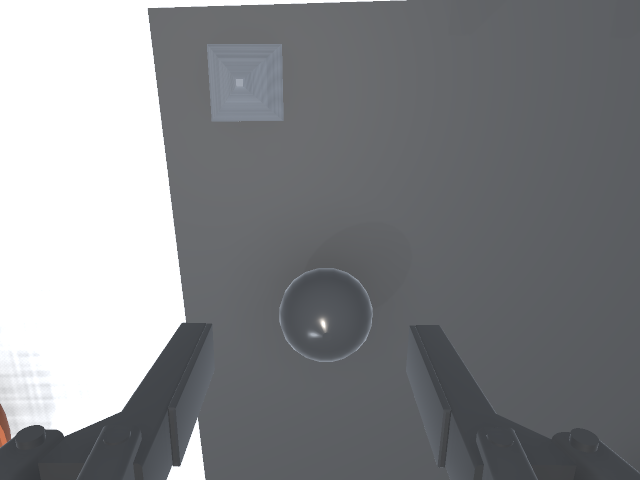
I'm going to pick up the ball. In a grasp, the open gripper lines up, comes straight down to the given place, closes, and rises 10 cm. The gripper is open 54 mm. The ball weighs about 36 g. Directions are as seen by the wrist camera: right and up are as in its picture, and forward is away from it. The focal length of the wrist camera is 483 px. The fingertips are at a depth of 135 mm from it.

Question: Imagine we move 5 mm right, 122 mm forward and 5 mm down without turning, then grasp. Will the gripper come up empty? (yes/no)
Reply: no

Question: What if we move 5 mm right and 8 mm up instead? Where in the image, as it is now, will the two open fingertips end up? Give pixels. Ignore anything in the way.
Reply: (232, 316) and (426, 318)

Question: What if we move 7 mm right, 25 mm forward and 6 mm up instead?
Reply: (252, 311) and (416, 312)

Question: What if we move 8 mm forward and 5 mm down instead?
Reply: (219, 358) and (402, 360)

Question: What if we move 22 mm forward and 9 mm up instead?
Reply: (228, 302) and (395, 304)

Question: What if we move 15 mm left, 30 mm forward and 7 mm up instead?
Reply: (190, 306) and (348, 307)

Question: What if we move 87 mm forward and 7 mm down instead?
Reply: (255, 319) and (373, 320)

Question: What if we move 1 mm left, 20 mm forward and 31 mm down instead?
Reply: (225, 428) and (394, 429)

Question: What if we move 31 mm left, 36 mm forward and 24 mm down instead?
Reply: (146, 393) and (300, 394)
